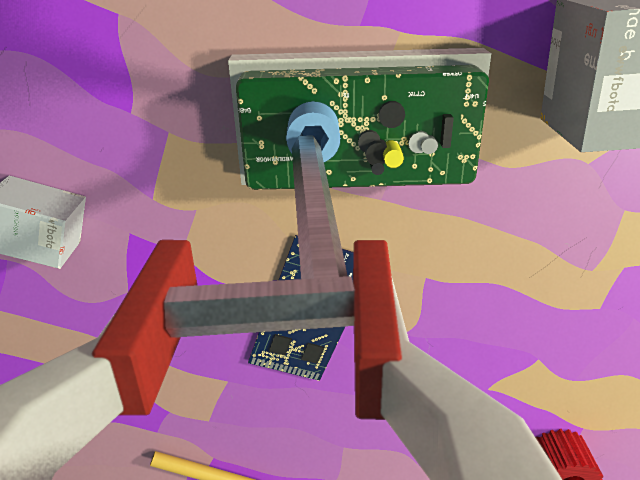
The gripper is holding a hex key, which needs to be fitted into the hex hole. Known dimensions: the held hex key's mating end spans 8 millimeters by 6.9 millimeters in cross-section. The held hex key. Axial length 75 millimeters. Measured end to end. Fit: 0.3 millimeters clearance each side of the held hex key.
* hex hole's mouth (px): (313,139)
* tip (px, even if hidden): (306,147)
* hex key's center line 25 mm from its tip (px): (311,184)
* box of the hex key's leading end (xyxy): [294, 136, 317, 157]
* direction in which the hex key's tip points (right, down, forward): [-0.07, -0.50, 0.86]
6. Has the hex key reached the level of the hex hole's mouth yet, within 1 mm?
yes
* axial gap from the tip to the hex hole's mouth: 0.4 mm
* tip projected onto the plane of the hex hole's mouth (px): (306,146)
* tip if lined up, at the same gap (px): (313,139)
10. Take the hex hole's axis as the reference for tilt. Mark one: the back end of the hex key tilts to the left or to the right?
right
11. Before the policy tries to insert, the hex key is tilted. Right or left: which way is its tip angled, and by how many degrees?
Left, 3 degrees
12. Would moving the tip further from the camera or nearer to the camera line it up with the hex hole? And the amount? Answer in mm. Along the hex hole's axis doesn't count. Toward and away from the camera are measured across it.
2.3 mm nearer
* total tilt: 3 degrees
